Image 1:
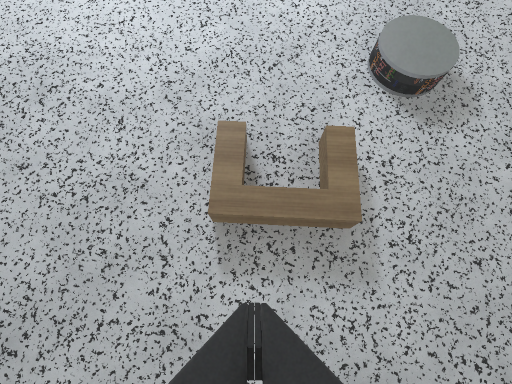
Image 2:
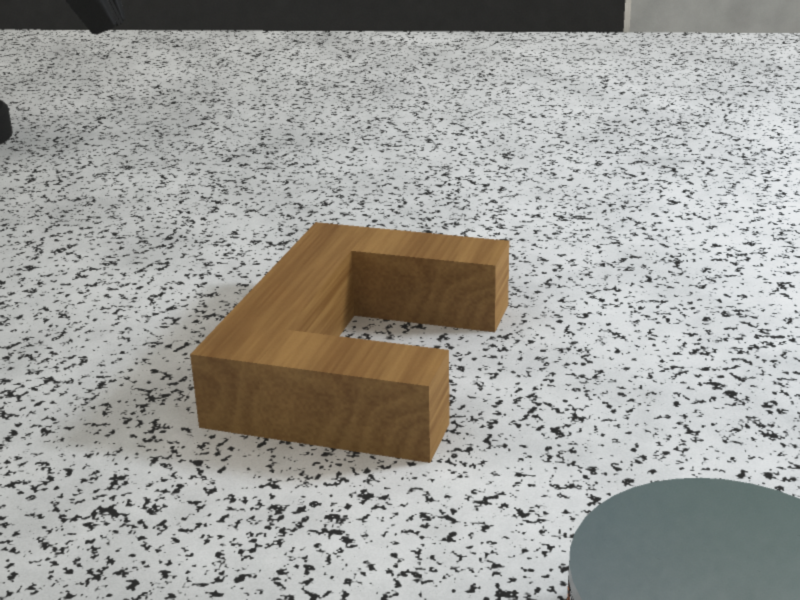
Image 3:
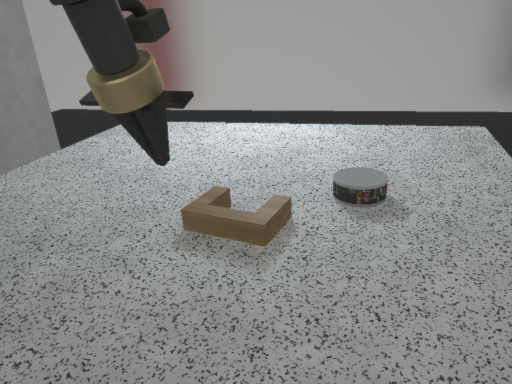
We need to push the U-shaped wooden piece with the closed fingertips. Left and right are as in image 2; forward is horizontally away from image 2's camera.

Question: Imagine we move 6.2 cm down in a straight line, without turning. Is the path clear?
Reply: Yes.
